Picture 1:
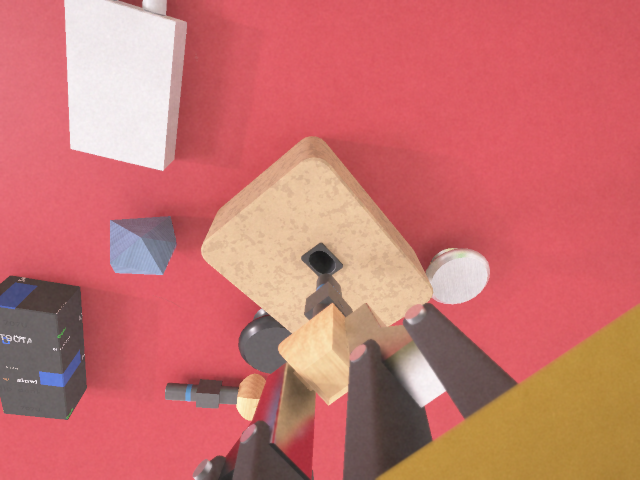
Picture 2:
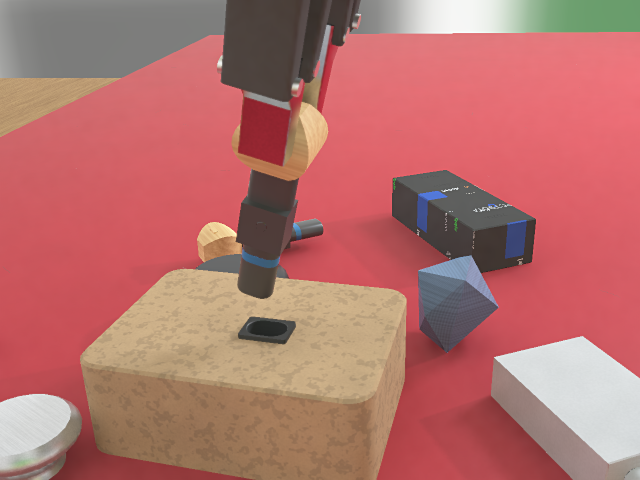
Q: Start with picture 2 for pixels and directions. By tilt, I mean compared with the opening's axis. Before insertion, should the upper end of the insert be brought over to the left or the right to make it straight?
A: left
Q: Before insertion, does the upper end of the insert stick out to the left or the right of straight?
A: right
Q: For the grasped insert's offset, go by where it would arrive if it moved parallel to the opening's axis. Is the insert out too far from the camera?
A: Yes
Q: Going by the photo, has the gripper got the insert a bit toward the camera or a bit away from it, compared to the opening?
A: A bit away from the camera, 1.1 mm.
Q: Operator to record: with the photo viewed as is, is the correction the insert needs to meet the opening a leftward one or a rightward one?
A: Rightward
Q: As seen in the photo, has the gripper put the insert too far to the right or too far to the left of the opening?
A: It has put it too far to the left.
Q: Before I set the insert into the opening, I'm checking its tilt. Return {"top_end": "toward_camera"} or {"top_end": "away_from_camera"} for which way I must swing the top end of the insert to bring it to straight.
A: {"top_end": "away_from_camera"}
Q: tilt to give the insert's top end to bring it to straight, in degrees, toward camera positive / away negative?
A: -13°
